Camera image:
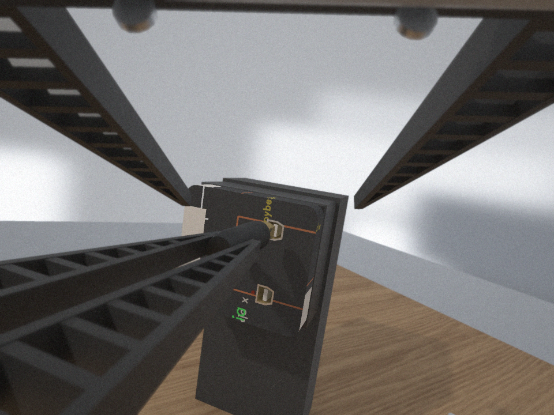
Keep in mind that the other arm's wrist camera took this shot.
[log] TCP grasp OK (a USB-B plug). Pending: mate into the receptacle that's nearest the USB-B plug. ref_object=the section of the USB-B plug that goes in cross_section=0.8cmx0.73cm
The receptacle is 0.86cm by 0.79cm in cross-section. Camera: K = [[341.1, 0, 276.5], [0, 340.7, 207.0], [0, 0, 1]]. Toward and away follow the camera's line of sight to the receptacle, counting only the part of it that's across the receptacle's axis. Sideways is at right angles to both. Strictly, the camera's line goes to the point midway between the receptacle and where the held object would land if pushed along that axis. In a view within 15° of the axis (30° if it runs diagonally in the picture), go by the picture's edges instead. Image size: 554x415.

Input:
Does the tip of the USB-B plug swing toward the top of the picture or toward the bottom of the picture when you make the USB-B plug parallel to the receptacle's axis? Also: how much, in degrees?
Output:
0 degrees

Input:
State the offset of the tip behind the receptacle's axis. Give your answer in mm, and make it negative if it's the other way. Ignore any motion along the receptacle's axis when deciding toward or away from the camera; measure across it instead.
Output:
-2.1

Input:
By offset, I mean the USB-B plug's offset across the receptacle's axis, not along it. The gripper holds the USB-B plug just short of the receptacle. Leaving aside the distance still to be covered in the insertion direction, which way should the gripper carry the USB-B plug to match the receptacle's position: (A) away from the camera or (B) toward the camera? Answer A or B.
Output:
A

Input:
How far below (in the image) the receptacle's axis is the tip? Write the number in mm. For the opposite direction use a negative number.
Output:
-1.4

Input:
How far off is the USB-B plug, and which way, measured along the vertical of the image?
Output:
1.4 mm toward the top

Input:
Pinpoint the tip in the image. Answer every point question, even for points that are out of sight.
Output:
(267, 230)

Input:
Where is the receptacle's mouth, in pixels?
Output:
(274, 230)

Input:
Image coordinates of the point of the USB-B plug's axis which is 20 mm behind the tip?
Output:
(250, 237)

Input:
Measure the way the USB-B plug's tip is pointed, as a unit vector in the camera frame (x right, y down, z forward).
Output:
[0.33, -0.08, 0.94]

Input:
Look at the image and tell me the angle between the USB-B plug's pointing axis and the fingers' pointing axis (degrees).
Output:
0

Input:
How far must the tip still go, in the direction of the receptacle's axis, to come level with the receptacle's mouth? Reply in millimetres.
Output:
13.7 mm

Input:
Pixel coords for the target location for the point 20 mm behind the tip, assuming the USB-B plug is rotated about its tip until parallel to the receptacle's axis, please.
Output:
(250, 237)

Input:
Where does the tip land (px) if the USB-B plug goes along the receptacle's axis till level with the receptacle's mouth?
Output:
(276, 226)
